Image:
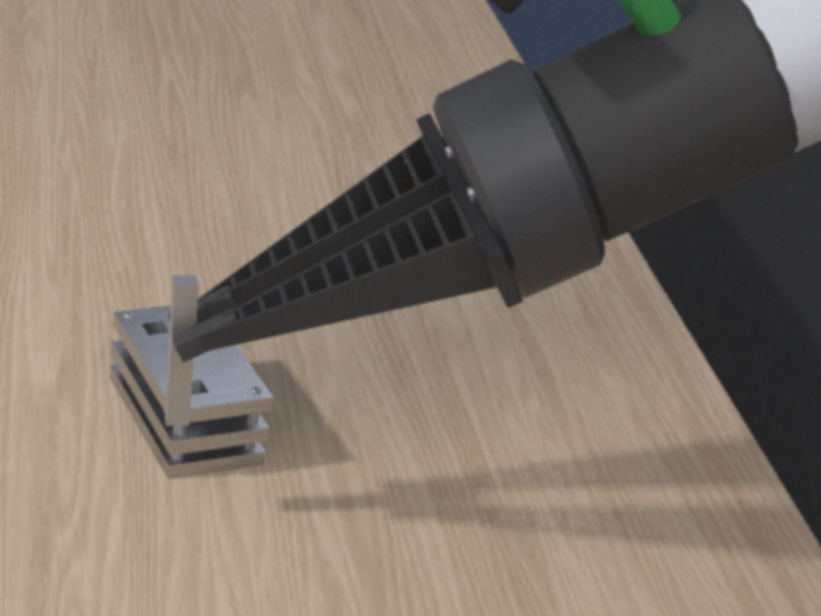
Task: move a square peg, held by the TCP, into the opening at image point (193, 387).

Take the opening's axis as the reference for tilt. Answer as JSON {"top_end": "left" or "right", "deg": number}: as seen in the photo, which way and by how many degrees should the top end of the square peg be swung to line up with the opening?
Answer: {"top_end": "right", "deg": 2}

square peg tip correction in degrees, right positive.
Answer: -2

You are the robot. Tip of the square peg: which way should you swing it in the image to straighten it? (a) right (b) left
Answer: b

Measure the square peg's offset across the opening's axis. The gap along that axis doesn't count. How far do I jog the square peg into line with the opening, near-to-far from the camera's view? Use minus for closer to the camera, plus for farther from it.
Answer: +40.3 mm

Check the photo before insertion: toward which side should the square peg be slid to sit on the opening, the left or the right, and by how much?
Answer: The right, 5.6 mm

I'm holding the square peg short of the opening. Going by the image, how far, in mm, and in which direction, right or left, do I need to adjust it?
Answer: 5.6 mm, right
